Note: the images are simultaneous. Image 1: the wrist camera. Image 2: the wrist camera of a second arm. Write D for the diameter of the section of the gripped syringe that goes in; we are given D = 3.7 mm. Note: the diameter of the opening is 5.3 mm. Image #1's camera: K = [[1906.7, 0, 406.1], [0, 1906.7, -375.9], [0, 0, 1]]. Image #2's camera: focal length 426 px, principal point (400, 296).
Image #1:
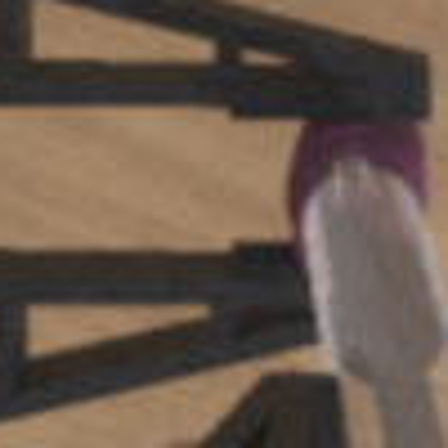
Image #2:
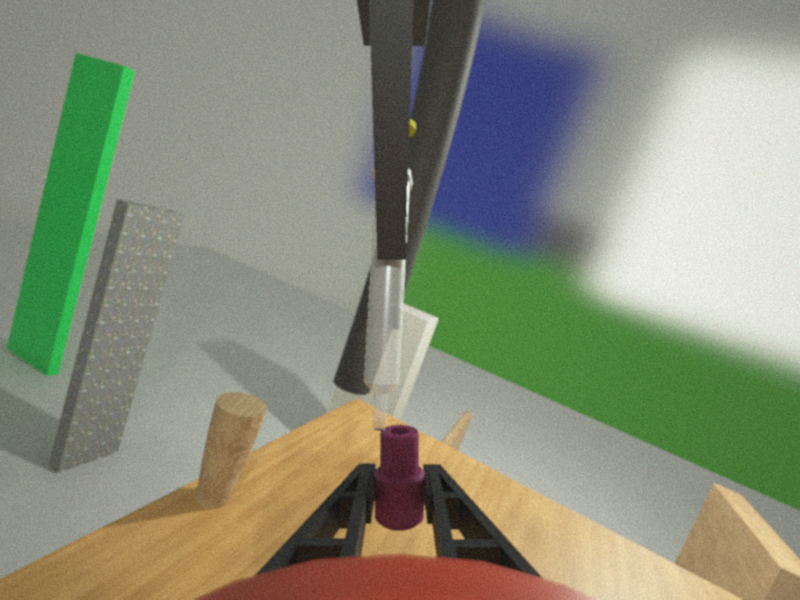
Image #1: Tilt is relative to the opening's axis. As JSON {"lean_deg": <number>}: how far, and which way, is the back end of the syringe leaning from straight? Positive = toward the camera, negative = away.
{"lean_deg": -1.8}

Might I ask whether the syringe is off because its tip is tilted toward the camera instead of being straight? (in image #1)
Yes

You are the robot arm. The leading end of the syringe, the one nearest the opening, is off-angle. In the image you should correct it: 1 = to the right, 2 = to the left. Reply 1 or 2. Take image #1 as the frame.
1

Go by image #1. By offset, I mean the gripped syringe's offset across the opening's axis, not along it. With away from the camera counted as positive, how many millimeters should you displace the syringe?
5.5 mm

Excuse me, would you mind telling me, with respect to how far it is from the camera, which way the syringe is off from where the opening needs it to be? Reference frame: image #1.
Too near the camera
